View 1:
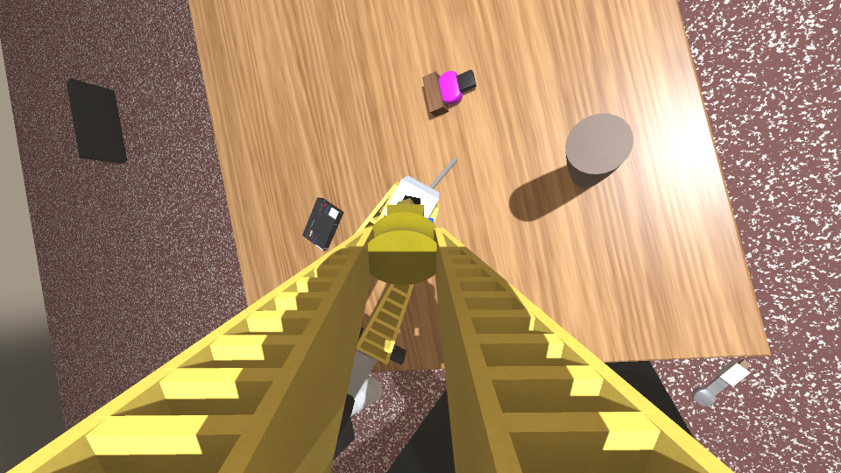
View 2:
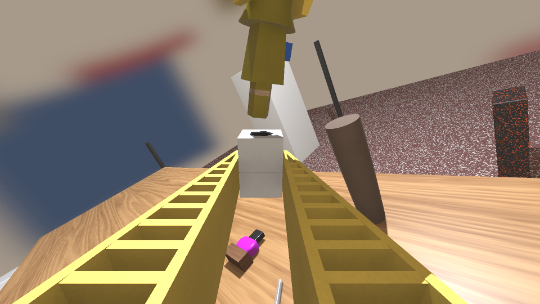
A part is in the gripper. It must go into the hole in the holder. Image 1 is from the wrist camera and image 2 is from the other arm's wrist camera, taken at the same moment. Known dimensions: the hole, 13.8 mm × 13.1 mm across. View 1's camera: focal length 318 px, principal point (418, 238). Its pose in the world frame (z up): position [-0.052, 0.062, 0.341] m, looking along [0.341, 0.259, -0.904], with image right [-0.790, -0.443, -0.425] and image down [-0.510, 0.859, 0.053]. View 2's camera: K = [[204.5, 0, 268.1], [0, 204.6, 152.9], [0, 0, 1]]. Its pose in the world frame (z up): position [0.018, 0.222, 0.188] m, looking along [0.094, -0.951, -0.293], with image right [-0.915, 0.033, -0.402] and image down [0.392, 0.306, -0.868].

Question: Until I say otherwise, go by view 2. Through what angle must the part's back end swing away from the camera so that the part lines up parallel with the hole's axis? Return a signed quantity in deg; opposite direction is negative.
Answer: +4
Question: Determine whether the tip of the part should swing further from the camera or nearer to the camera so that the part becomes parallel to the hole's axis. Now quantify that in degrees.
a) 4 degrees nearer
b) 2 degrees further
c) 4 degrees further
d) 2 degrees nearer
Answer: a
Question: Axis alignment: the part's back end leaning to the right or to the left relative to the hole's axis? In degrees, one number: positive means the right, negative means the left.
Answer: +7
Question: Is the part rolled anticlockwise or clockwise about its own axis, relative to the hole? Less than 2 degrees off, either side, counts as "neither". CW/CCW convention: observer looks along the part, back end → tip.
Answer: anticlockwise
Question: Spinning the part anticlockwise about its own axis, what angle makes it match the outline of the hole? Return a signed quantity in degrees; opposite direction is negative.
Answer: -28
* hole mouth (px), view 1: (410, 207)
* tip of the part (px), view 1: (406, 208)
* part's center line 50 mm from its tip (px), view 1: (404, 239)
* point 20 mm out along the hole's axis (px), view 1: (407, 212)
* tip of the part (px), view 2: (258, 116)
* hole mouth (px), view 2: (261, 133)
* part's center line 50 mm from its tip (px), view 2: (268, 19)
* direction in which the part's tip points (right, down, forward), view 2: [-0.13, 0.92, 0.36]
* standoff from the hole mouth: 10.5 mm
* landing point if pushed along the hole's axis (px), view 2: (258, 133)
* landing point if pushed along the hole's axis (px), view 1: (408, 205)
